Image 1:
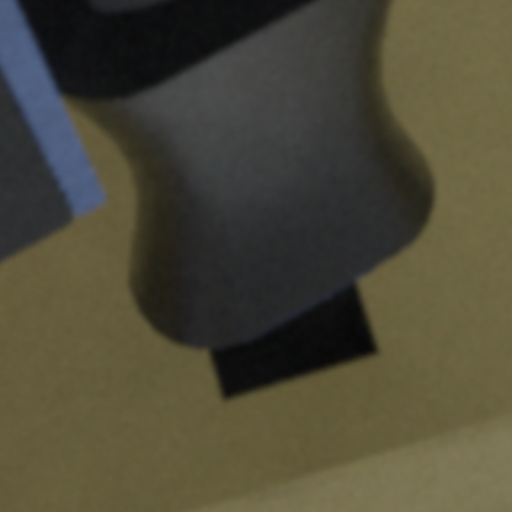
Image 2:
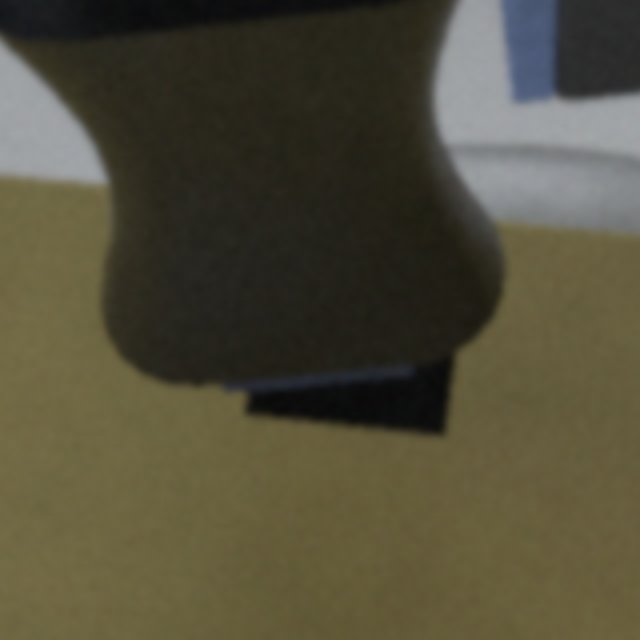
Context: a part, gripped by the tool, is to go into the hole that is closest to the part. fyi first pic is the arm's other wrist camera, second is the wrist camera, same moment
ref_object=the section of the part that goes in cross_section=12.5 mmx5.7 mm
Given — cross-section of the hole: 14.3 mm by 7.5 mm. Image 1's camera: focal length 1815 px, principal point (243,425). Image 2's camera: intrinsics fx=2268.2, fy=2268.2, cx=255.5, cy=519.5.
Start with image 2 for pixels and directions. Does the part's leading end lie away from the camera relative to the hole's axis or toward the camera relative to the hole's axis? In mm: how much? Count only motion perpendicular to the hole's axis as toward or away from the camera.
Toward, 1 mm
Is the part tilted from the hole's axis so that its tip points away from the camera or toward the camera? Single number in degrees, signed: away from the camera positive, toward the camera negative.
-0.2
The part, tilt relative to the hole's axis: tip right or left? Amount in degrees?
Left, 0.1°
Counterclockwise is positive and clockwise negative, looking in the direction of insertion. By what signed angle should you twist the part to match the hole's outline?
-12.5°
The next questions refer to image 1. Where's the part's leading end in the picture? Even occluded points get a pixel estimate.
(292,280)
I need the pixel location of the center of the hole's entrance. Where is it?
(289,338)
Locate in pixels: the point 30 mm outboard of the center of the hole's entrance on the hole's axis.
(255,209)
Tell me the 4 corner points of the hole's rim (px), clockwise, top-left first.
(199,324), (355,276), (380,353), (222,401)
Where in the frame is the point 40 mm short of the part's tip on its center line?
(241,61)
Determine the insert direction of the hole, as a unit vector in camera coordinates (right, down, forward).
[0.10, 0.26, 0.96]
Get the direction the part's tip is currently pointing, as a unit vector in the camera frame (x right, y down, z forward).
[0.10, 0.26, 0.96]
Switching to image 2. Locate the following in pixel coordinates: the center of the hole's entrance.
(351,376)
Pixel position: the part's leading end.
(315,345)
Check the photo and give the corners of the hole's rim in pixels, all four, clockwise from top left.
(258,316), (459,337), (446,437), (243,415)
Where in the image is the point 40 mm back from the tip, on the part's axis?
(250,58)
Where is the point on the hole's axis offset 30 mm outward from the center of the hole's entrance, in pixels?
(316,201)
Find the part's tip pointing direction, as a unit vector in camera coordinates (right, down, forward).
[0.11, 0.28, 0.95]
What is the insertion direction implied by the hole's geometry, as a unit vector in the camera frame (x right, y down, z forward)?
[0.11, 0.28, 0.96]
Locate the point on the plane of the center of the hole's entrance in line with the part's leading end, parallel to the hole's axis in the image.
(326,394)
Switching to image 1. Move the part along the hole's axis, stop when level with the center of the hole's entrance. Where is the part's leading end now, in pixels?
(301,318)
